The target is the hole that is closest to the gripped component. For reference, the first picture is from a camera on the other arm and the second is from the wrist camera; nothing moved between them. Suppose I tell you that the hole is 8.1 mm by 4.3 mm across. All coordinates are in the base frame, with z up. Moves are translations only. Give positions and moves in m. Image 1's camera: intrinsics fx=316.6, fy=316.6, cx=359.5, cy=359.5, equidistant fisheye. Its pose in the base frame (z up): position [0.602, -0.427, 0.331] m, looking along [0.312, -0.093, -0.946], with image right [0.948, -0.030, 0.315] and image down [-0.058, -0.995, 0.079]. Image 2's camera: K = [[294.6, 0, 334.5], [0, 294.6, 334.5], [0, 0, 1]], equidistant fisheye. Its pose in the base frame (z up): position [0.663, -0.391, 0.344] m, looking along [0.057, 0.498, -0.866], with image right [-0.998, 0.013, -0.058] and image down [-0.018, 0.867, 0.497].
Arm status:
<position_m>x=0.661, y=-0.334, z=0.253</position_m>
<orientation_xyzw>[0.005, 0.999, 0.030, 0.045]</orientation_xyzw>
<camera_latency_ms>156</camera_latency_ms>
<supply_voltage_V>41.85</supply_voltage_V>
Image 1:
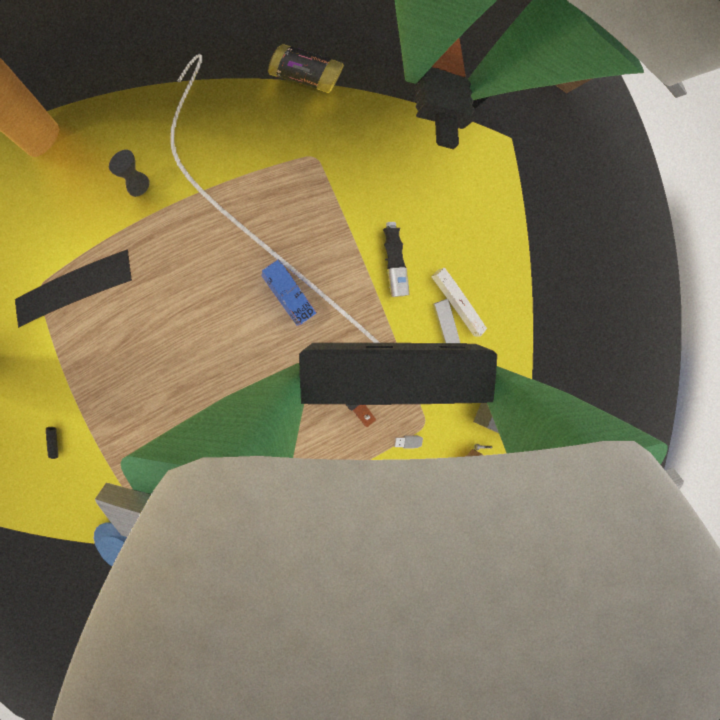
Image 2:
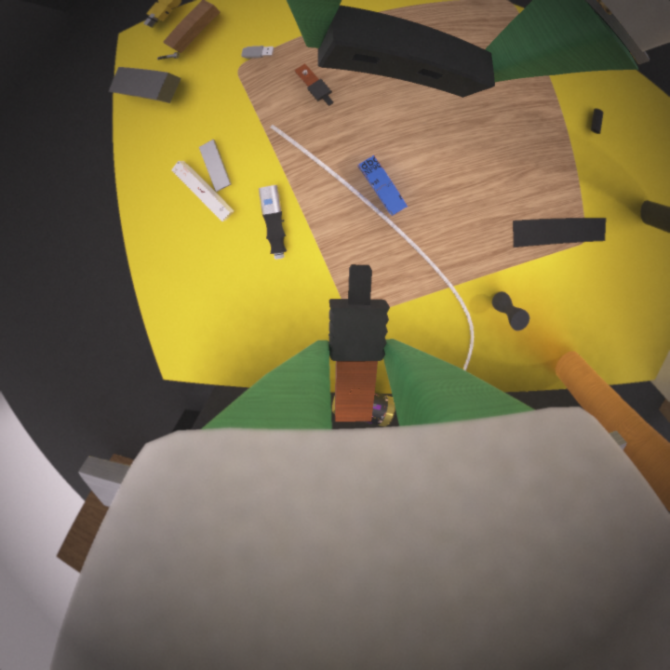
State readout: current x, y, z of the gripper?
x=0.661, y=-0.334, z=0.253
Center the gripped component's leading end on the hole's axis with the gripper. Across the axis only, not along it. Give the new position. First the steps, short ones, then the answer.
Now at x=0.661, y=-0.334, z=0.253
Move by x=-0.002, y=0.000, z=0.003
x: 0.661 - 0.002 = 0.659
y: -0.334 + 0.000 = -0.334
z: 0.253 + 0.003 = 0.256
Answer: x=0.659, y=-0.334, z=0.256
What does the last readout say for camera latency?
156 ms
